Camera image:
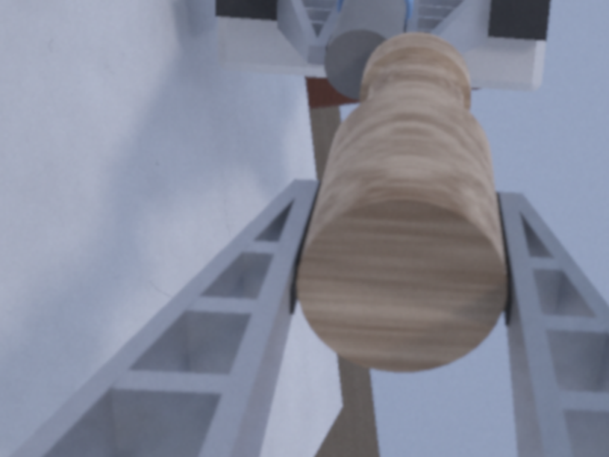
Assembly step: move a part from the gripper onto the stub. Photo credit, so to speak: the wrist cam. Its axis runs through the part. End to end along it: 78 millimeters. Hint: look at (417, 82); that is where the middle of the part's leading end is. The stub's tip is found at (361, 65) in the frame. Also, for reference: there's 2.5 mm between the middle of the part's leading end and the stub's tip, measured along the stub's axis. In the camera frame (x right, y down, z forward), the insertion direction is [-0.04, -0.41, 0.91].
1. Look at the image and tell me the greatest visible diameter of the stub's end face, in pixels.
76 px

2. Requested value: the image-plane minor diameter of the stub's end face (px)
70 px

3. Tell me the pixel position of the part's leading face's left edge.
(364, 74)

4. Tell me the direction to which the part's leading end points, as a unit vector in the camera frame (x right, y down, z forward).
[-0.03, -0.41, 0.91]

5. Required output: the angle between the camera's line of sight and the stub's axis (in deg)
21 degrees

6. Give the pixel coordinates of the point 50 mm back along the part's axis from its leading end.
(409, 192)

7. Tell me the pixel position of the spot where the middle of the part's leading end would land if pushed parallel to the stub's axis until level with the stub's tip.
(417, 78)

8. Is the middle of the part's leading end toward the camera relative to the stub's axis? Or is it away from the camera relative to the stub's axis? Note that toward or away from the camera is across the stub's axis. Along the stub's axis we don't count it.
away

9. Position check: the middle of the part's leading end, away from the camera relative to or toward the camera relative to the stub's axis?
away
